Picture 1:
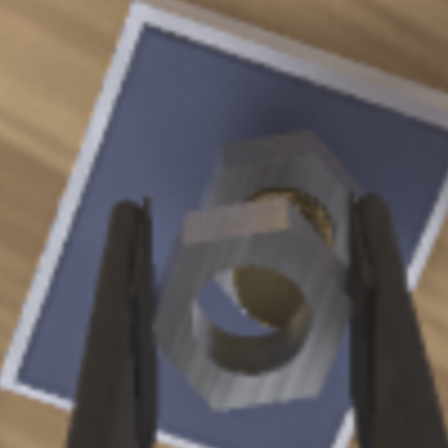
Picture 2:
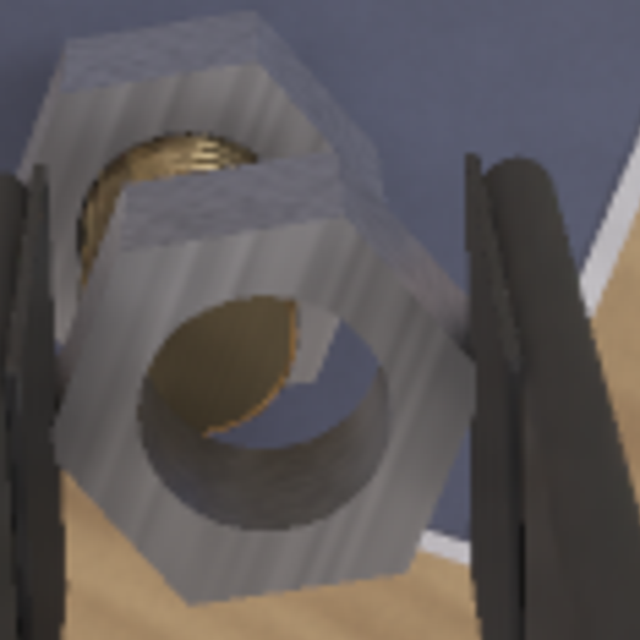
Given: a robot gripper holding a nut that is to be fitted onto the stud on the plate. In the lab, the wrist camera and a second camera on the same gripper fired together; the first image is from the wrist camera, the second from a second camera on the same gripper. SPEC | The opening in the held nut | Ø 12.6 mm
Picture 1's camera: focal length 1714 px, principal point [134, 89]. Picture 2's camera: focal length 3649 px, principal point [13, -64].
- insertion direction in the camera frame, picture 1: [0.05, -0.27, 0.96]
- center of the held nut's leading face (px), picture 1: [250, 284]
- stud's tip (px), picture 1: [285, 283]

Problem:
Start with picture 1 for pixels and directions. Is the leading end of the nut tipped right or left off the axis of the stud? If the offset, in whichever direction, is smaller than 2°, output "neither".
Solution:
neither
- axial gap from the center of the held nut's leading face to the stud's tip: 0.1 mm
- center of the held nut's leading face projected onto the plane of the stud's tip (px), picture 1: [250, 283]
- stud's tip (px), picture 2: [186, 336]
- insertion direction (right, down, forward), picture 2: [0.05, -0.27, 0.96]
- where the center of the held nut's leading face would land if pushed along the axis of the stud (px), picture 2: [262, 335]
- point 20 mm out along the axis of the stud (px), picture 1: [291, 359]
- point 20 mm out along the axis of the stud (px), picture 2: [183, 497]

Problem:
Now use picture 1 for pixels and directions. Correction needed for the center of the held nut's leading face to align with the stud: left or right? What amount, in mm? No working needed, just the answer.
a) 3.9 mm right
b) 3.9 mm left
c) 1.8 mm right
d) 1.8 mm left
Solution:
a

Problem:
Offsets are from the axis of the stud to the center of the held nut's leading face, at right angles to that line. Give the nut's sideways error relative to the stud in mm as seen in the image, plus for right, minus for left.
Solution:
-3.9 mm
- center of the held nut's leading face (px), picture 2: [262, 336]
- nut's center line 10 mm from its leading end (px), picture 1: [251, 320]
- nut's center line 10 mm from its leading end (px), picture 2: [264, 413]
